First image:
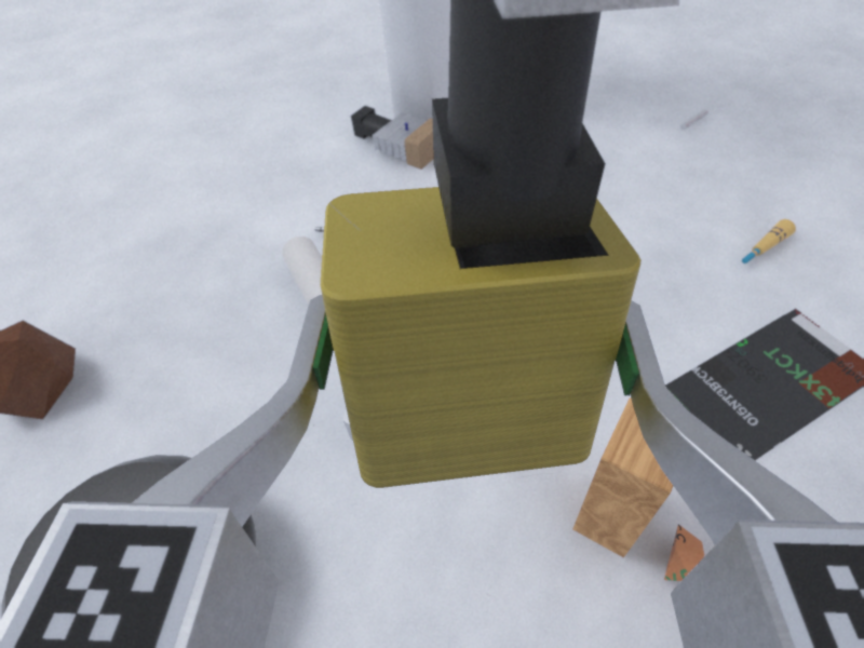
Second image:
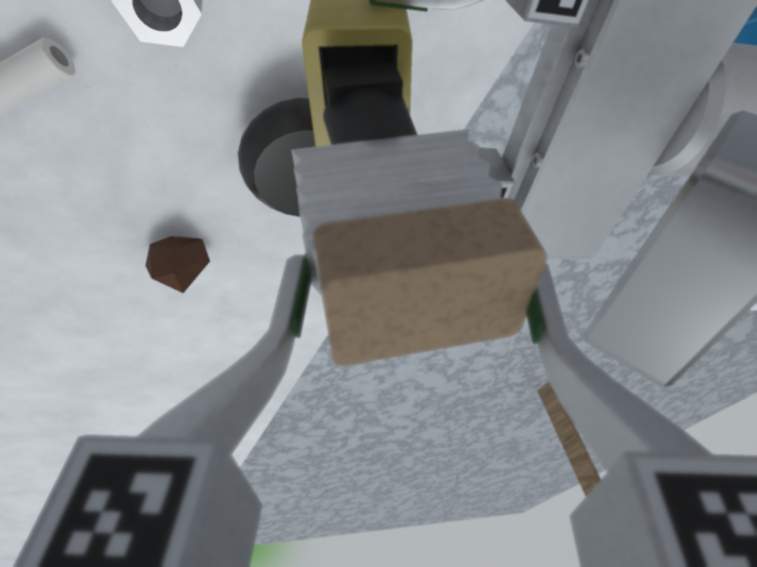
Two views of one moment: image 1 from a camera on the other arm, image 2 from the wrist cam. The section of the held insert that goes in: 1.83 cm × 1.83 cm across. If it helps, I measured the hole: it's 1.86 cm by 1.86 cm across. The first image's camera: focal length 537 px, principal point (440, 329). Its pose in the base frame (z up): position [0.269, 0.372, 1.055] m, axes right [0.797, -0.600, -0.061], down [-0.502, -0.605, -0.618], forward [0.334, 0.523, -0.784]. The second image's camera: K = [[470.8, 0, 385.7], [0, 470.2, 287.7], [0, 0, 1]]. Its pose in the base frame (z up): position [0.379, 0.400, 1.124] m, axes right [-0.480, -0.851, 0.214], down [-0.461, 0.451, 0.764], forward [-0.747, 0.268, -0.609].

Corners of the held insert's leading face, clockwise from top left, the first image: (437, 171), (549, 161), (582, 235), (453, 248)
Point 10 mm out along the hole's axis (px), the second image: (360, 102)
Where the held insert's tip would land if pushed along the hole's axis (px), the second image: (360, 92)
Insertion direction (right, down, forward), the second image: [-0.04, -0.74, 0.67]
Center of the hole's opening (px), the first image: (517, 223)
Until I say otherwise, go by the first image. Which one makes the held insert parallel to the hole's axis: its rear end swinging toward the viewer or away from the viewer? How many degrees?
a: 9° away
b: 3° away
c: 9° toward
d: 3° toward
a
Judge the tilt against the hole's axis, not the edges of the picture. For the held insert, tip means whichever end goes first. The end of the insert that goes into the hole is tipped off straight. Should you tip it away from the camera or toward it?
toward
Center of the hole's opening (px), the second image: (360, 84)
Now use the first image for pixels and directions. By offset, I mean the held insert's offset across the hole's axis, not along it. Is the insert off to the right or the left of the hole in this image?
The left
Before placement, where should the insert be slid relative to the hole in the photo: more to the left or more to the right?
It should be slid more to the right.
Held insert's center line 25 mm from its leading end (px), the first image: (523, 9)
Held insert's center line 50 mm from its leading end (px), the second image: (400, 216)
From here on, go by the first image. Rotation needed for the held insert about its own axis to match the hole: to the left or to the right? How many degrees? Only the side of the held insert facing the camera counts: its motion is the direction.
0°
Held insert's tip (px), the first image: (505, 201)
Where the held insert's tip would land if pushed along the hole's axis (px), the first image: (504, 224)
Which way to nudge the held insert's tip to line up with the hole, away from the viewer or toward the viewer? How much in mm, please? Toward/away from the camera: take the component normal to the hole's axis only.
Away, 0.4 mm
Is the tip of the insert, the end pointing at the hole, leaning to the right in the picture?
No
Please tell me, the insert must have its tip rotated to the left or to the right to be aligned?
To the right.
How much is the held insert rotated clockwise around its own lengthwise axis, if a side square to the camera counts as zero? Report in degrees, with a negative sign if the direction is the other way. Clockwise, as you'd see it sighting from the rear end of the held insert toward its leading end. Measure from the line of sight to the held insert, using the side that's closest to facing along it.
-15
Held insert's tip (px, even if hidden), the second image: (360, 98)
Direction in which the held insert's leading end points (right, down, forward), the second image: [-0.20, -0.74, 0.65]
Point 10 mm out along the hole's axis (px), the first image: (522, 158)
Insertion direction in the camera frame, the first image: [0.02, 0.75, 0.66]
